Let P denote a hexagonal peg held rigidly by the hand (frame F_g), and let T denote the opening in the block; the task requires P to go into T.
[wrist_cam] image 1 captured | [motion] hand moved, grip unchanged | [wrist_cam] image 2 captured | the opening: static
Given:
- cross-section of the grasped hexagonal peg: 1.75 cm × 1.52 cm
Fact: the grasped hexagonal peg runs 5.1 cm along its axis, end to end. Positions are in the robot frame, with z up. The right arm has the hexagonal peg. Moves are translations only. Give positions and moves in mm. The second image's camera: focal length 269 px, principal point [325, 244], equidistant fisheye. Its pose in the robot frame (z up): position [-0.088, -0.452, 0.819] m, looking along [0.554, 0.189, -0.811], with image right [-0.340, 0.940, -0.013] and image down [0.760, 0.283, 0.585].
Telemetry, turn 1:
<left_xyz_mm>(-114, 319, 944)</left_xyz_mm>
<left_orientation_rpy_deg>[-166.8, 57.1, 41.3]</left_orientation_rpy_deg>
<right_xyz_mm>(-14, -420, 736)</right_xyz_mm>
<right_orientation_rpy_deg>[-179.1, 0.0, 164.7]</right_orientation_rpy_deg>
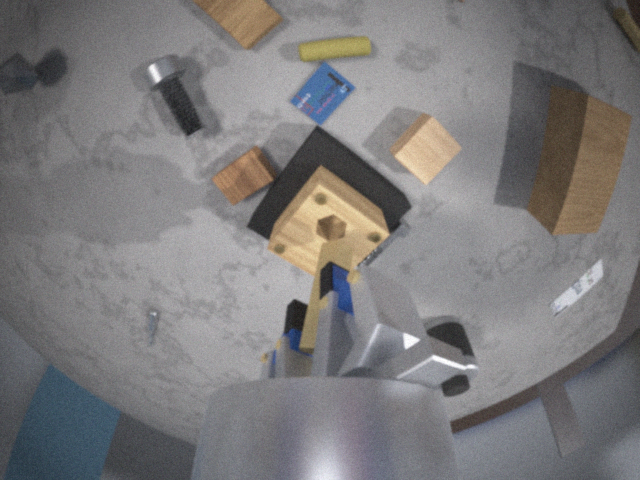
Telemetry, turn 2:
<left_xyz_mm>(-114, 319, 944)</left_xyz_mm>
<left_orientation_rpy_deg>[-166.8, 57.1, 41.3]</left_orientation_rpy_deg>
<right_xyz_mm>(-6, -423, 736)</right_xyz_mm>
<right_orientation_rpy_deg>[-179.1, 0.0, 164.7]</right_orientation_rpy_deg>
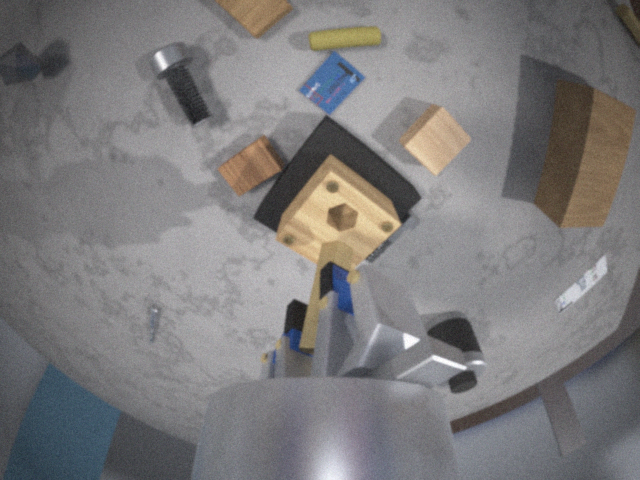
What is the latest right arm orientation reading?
[-179.1, 0.0, 164.7]
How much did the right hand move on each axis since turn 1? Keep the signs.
(8, -3, 0)
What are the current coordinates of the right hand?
(-6, -423, 736)
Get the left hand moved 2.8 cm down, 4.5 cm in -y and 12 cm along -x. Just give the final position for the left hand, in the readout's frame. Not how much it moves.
(-234, 274, 916)
